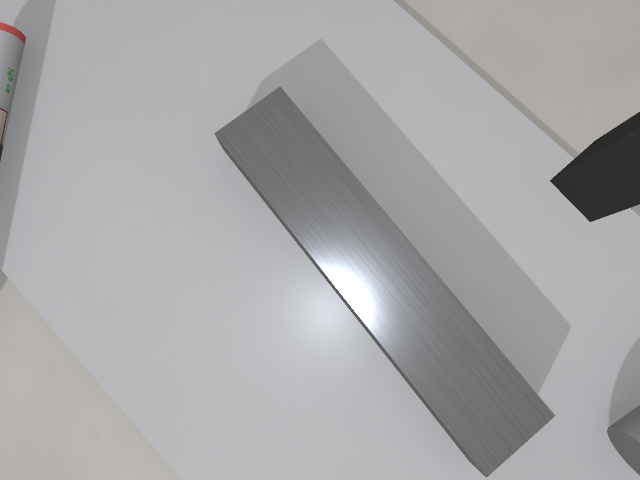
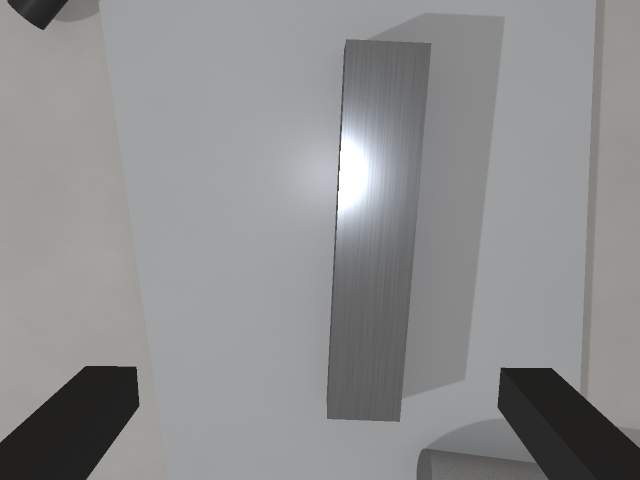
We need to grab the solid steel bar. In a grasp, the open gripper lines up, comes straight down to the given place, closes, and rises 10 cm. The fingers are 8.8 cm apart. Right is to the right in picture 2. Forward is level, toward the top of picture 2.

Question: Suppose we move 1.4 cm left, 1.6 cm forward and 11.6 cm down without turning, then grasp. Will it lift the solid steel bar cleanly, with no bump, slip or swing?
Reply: No
